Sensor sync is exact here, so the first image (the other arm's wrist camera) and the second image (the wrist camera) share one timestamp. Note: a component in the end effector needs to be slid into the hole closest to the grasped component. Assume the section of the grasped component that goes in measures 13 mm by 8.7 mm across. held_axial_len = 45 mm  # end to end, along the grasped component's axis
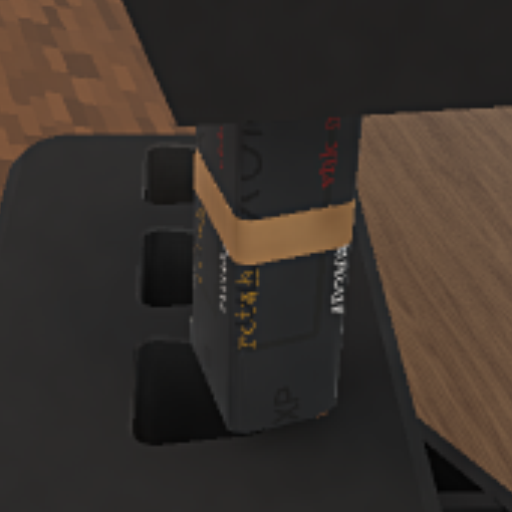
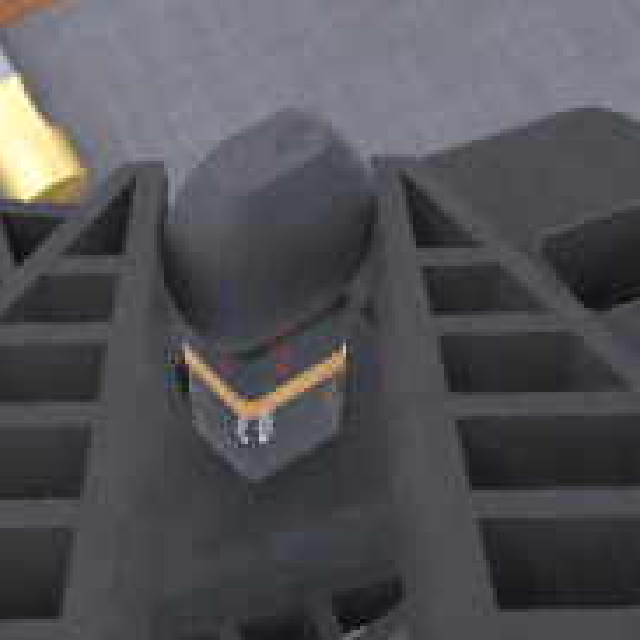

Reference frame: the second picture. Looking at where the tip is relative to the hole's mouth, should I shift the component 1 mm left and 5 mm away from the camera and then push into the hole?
Not yet. Roll the component 12° clockwise, as seen from its rear end. Then make that move, and guide it straight in.
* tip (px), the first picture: (263, 382)
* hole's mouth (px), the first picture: (200, 387)
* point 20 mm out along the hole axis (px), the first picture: (202, 141)
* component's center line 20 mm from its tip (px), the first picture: (277, 134)
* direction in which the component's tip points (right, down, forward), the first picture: [-0.01, 0.84, 0.54]
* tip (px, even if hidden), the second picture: (273, 422)
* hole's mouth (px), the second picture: (256, 381)
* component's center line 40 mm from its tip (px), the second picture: (268, 188)
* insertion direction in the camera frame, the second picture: [0.02, 0.60, 0.80]
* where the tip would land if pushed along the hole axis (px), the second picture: (273, 424)
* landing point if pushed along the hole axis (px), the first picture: (263, 387)

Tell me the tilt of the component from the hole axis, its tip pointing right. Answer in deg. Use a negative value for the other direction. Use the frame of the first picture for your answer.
-1
